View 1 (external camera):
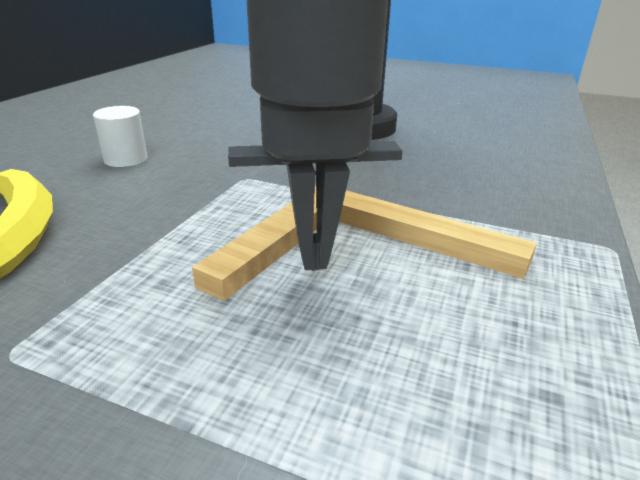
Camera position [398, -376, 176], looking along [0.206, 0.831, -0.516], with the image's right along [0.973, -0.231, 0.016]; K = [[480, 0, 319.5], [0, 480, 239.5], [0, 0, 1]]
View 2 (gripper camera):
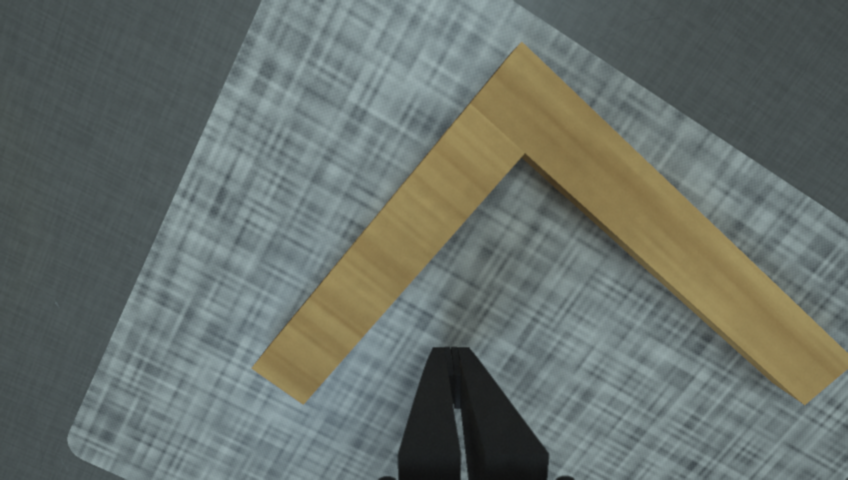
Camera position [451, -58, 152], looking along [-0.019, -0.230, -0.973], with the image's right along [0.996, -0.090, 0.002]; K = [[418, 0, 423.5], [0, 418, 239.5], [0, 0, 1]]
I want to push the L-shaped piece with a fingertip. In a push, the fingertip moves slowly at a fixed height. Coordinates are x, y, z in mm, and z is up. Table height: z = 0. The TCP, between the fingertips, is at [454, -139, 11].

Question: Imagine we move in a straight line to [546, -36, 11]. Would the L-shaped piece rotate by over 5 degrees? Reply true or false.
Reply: false

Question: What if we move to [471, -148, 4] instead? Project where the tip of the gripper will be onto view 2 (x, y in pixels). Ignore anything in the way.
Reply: [495, 371]

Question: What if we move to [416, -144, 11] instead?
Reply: [351, 384]

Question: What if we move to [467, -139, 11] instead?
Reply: [485, 359]
